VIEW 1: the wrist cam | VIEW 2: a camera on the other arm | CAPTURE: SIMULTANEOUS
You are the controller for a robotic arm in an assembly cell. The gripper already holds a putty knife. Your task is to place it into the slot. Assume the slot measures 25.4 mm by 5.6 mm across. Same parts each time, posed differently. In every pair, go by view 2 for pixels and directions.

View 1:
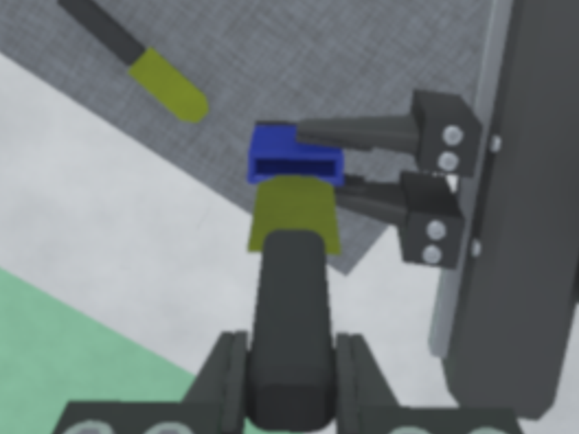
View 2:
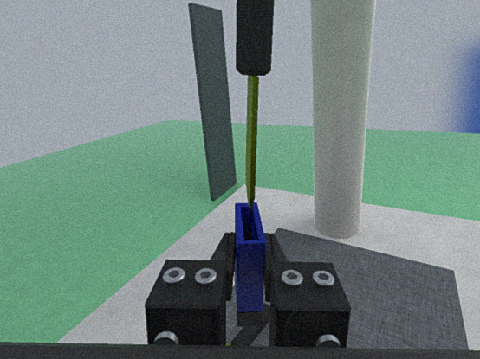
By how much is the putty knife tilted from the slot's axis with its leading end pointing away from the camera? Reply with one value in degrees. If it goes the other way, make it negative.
0.0
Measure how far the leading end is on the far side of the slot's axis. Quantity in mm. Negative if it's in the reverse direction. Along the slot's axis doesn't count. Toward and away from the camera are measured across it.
0
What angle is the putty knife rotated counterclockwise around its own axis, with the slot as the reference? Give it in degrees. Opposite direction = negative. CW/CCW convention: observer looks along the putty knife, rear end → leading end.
0.0
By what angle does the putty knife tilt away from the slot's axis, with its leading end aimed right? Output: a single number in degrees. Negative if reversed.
0.0
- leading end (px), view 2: [249, 203]
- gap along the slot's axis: 8 mm

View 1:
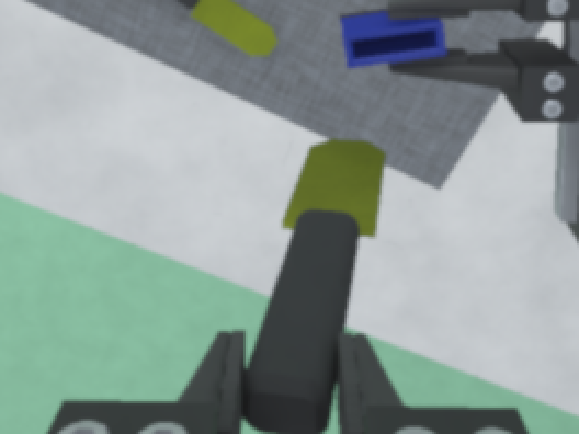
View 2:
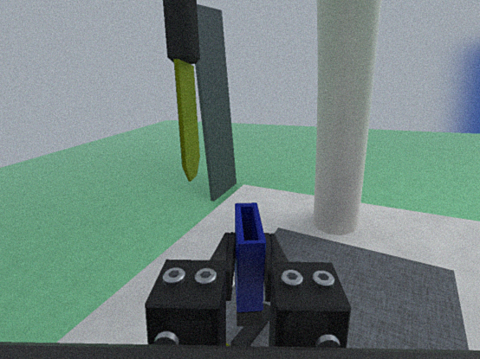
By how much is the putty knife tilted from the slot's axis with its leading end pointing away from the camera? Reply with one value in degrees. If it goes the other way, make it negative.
-8.5
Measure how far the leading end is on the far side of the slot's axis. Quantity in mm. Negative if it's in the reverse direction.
18
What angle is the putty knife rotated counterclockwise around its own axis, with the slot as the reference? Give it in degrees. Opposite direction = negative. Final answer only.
-9.6
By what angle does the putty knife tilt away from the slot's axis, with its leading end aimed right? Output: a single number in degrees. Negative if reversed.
2.9
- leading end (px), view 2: [193, 178]
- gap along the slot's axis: 12 mm

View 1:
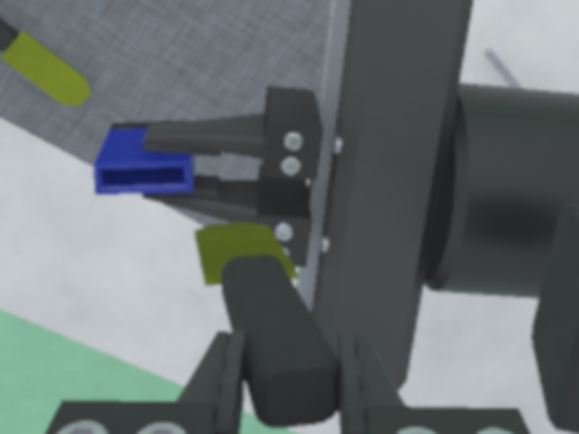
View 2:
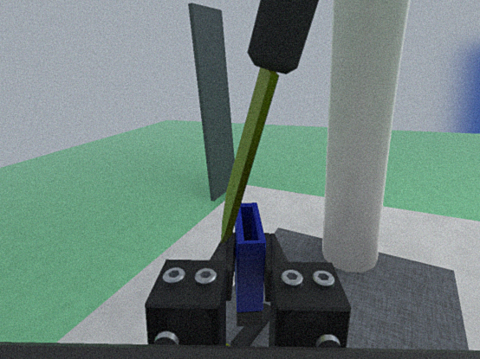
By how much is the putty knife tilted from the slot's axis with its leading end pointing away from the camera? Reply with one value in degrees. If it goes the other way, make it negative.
5.0
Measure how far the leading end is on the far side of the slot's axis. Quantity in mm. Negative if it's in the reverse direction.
-27
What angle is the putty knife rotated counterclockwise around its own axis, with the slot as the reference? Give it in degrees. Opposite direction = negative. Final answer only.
-1.1
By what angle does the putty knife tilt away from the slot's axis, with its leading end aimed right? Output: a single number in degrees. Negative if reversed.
-13.3
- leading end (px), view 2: [222, 231]
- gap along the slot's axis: 13 mm

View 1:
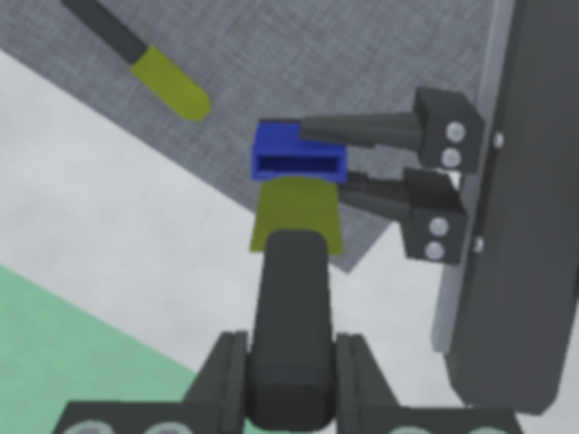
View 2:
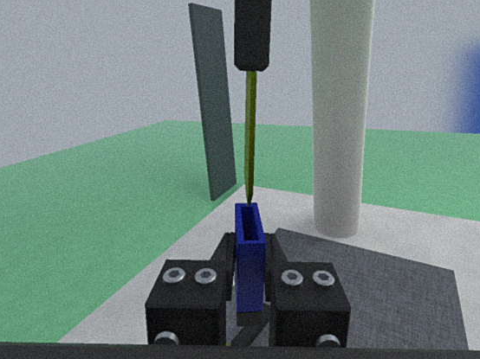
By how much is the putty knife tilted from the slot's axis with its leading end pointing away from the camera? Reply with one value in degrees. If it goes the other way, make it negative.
-0.6
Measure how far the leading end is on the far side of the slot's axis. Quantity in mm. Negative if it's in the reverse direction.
0
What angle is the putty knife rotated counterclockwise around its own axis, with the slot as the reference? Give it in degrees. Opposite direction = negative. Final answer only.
0.0
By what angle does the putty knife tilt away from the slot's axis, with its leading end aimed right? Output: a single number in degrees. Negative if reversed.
0.1
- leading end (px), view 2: [247, 200]
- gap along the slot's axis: 10 mm

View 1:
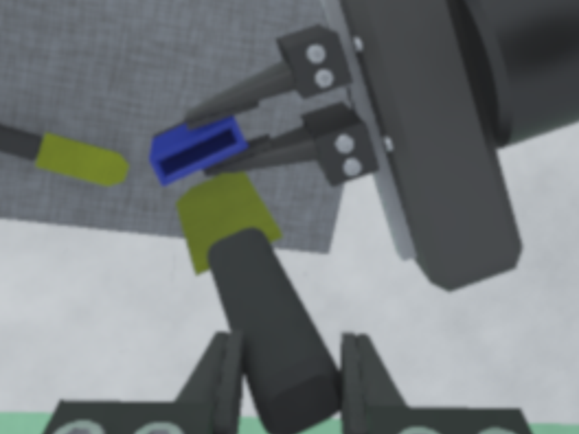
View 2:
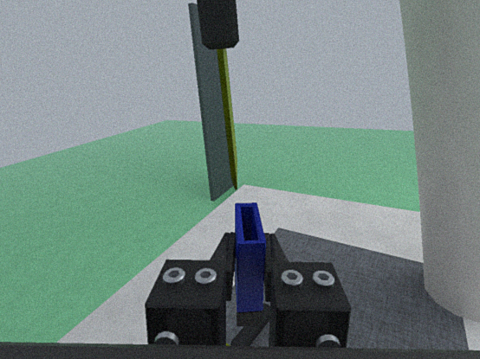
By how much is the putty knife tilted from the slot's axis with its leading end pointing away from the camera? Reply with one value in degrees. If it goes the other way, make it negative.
3.5
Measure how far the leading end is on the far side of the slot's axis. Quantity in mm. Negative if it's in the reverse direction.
0
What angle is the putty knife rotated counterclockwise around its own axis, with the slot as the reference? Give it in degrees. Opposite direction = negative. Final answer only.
-3.2
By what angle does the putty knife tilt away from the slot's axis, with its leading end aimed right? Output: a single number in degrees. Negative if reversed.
5.9
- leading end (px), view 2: [236, 183]
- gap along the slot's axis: 17 mm

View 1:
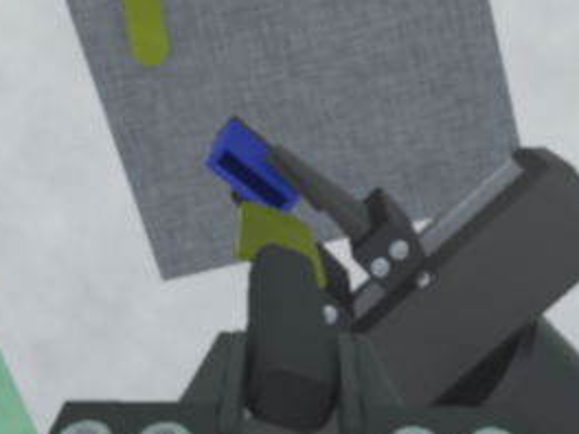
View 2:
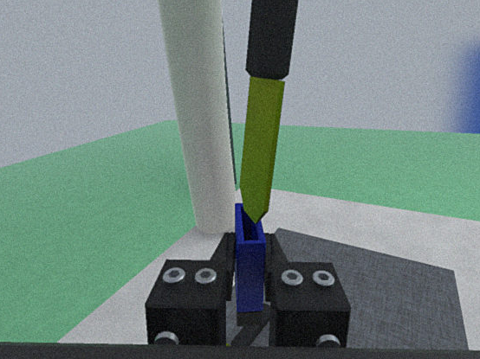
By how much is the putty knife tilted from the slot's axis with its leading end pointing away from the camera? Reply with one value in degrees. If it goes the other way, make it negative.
-1.7
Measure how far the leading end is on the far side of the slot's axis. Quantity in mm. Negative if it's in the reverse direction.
-9
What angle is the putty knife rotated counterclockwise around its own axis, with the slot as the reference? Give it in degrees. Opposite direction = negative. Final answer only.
19.0
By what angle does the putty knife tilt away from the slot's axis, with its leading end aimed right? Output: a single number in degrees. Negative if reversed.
-4.2
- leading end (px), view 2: [250, 216]
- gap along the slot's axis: 8 mm
